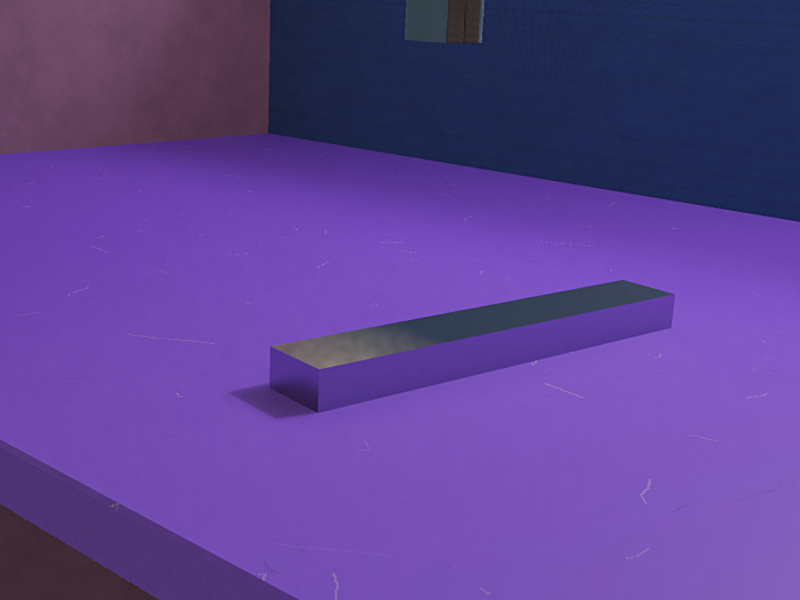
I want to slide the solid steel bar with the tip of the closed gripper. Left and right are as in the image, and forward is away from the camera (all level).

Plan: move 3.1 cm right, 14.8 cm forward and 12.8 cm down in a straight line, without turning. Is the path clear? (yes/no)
yes
